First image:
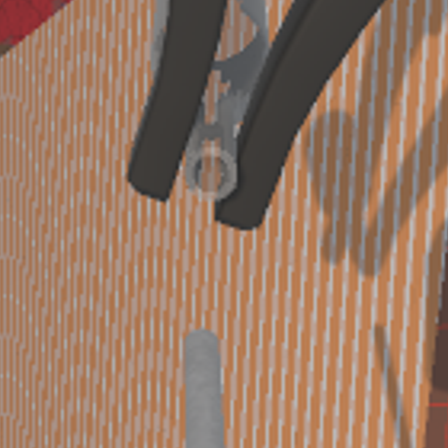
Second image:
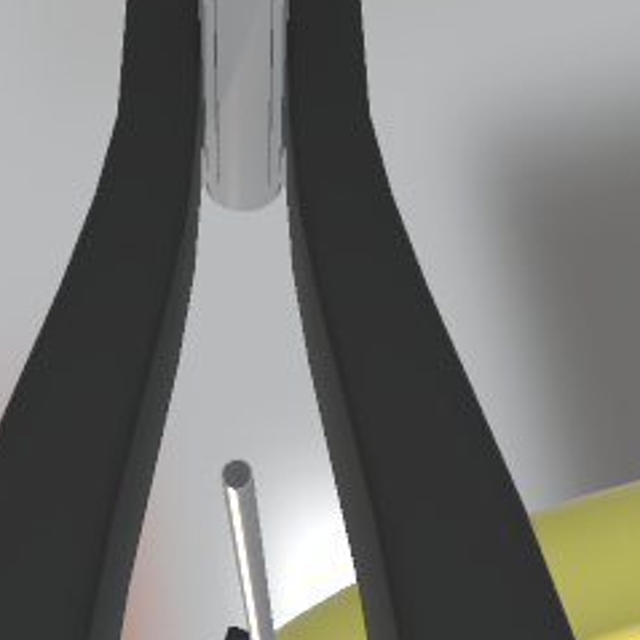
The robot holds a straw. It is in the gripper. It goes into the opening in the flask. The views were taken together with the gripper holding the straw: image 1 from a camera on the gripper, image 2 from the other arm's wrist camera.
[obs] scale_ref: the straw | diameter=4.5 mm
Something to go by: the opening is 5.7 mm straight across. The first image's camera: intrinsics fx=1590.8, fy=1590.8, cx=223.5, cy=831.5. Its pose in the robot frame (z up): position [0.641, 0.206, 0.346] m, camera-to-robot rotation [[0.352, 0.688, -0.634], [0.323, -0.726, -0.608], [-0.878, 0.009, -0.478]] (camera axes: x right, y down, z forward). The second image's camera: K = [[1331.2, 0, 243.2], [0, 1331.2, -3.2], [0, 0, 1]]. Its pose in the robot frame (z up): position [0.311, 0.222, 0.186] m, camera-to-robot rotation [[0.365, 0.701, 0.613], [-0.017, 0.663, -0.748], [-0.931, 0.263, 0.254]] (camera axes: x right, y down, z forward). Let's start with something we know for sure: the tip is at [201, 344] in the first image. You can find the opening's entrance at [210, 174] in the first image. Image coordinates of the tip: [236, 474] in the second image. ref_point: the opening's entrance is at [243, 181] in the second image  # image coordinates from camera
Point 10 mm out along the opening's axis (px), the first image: [211, 195]
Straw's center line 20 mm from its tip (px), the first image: [205, 433]
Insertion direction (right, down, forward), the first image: [-0.01, -0.64, 0.76]
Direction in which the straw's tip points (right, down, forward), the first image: [-0.03, -0.73, 0.68]
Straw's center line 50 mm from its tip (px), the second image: [256, 597]
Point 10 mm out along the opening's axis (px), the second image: [243, 240]
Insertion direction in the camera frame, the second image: [0.00, -0.75, -0.66]
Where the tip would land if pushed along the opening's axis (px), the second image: [235, 173]
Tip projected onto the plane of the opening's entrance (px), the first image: [203, 179]
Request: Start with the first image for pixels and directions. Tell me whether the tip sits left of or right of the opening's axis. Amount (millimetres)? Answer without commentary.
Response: Left, 1 mm
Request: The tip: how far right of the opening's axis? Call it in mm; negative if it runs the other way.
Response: -1
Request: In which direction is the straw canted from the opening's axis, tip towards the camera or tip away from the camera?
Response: Towards
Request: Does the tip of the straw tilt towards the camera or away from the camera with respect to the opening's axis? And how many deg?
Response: Towards, 7 degrees
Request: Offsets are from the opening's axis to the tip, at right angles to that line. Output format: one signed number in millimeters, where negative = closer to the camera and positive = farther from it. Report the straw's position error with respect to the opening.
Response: 1
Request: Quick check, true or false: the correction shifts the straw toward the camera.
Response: True
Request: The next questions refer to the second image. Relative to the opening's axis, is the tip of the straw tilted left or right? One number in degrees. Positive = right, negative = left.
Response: -3
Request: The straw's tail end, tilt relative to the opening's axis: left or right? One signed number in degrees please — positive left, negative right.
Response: -3
